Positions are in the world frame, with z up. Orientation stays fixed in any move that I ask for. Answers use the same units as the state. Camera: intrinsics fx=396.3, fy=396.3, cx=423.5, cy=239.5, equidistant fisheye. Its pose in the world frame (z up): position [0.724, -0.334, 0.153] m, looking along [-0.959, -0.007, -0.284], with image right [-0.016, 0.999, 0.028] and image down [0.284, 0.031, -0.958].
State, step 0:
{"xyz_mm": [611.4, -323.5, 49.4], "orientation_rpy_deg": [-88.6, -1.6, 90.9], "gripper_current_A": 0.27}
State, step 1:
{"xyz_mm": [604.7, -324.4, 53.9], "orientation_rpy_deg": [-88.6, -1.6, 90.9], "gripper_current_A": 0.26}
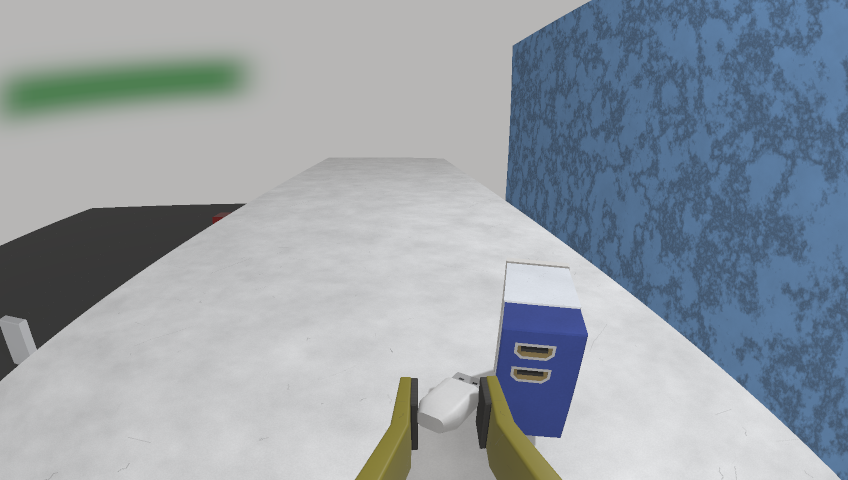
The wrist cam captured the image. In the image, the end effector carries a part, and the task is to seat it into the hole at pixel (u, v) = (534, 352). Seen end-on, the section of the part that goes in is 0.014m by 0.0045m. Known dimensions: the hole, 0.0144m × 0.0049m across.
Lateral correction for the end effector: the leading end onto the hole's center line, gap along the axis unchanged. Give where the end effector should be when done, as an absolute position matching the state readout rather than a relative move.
[609.7, -301.3, 68.4]

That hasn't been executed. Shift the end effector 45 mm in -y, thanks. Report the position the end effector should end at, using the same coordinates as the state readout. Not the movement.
[604.7, -369.4, 53.9]

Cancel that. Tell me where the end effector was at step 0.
[611.4, -323.5, 49.4]

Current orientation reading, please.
[-88.6, -1.6, 90.9]
